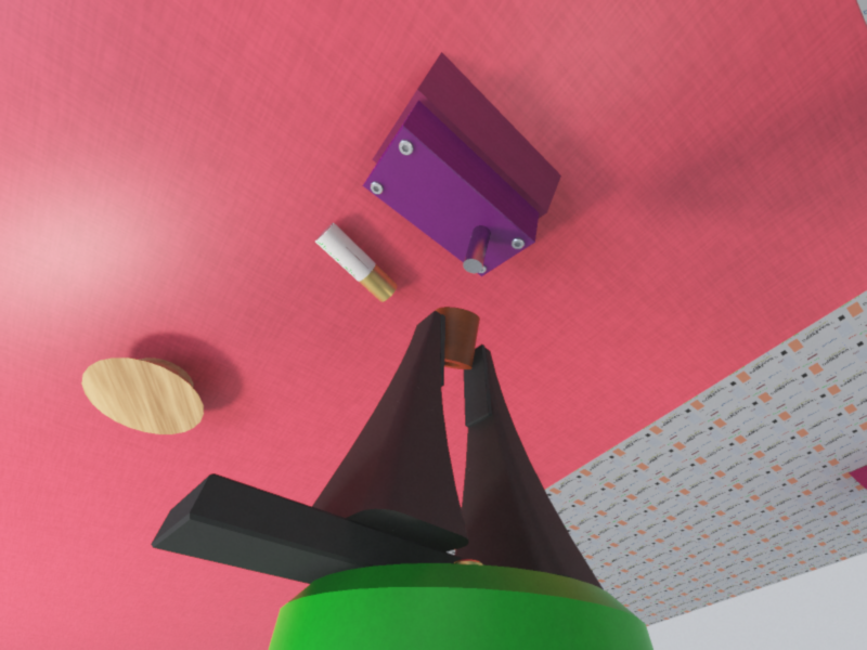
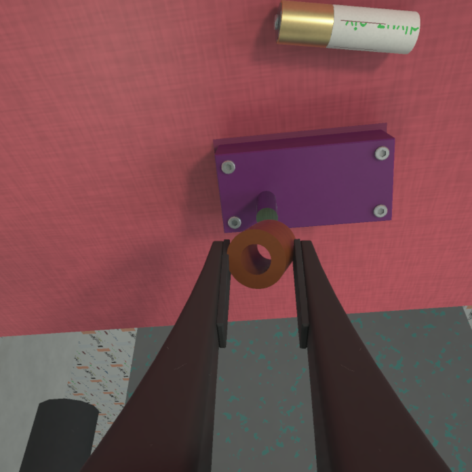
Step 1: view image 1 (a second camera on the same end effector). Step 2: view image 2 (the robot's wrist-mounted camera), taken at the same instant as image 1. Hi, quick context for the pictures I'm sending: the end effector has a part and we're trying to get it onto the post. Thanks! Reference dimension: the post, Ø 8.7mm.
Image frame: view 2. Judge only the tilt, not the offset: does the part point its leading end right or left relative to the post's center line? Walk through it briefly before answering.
Leading end at [270, 245]
10 mm back along its center line: [263, 252]
If it were straight, that would be at [271, 259]
The difference has a component of 7.4 px left
At about 3.18 px/mm, that's 7.4 / 3.18 = 2.3 mm
Its rear end leans asin(2.3 / 10) = 13° that way, so its leading end points right
Final answer: right
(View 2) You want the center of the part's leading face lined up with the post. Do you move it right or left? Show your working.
Leading end at [270, 245], post at [267, 218]
Gap along the axis ≈ 27.6 mm
Pushed straight on, it lands at [268, 217]
Its miss has a component of 2.0 px right
Scale that way ≈ 2.52 px/mm
Offset = 2.0 / 2.52 = 0.8 mm
Final answer: left
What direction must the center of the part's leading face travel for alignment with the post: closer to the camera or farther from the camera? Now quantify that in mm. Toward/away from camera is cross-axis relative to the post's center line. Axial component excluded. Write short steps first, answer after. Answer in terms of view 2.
View 2: leading end at [270, 245], post at [267, 218]
View 1: leading end at [457, 314], post at [472, 266]
Let g be the gap along the axis, d the offset away from view 2's camera, and s the offset to the right in view 2
s ≈ 0.8 mm
In view 2 it looks 9.4 mm out along the axis: 0.36 g + 0.93 d - 0.01 s = 9.4
In view 1 it looks 19.7 mm out along the axis: 0.72 g - 0.59 d - 0.38 s = 19.7
Solving: g = 27.4 mm, d = -0.5 mm
Final answer: farther, 0.5 mm
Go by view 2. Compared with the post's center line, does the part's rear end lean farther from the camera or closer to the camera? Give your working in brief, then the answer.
Leading end at [270, 245]
10 mm back along its center line: [263, 252]
If it were straight, that would be at [271, 259]
The difference has a component of 6.4 px closer to the camera
At about 2.85 px/mm, that's 6.4 / 2.85 = 2.2 mm
Its rear end leans asin(2.2 / 10) = 13° that way, so its leading end points farther from the camera
Final answer: closer
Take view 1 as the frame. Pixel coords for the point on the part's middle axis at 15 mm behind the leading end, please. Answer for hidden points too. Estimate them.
[450, 351]
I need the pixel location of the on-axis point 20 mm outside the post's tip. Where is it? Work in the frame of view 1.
[463, 300]
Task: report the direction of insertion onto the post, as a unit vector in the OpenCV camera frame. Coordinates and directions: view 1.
[0.25, -0.80, 0.55]
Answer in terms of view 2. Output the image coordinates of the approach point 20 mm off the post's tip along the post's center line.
[267, 238]
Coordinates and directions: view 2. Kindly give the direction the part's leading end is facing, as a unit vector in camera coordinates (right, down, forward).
[0.30, -0.18, 0.94]
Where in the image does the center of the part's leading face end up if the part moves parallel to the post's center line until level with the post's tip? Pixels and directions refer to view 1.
[470, 265]
